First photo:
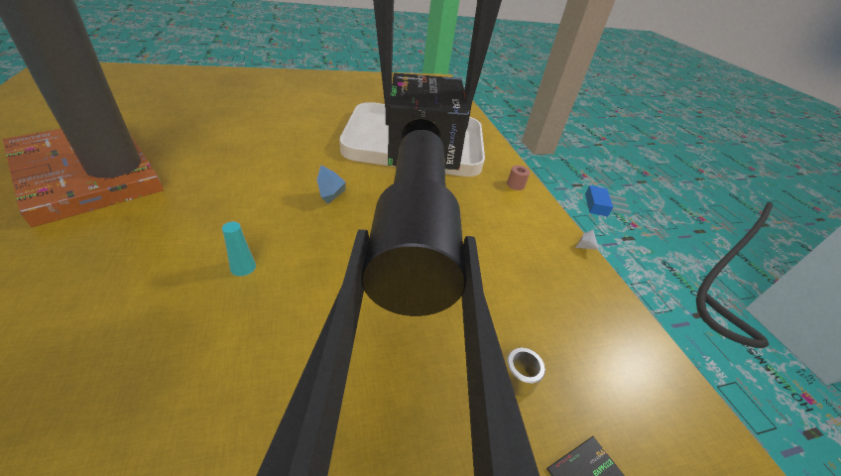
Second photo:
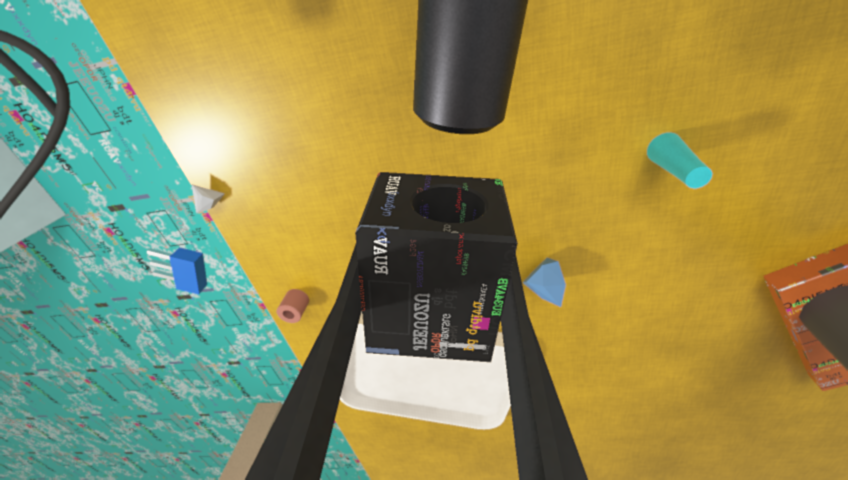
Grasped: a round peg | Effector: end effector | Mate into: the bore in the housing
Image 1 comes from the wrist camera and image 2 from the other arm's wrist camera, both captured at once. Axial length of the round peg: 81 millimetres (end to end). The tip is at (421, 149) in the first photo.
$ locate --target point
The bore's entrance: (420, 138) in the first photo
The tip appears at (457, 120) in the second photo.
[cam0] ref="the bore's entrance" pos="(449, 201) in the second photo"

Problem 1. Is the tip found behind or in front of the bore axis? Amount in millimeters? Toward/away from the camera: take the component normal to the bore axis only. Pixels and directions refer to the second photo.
In front, 7.2 mm
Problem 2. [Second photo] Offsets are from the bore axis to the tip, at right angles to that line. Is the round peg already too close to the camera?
Yes
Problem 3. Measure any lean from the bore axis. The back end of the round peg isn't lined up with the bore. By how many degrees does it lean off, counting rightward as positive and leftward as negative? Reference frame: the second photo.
+2°
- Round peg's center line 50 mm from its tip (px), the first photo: (417, 216)
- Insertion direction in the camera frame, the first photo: [0.00, -0.67, 0.75]
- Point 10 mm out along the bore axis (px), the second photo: (452, 167)
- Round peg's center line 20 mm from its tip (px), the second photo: (470, 13)
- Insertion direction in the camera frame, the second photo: [-0.03, 0.82, 0.58]
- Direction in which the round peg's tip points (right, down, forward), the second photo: [-0.07, 0.80, 0.60]
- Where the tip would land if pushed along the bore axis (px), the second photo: (449, 215)
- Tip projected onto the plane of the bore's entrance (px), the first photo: (421, 125)
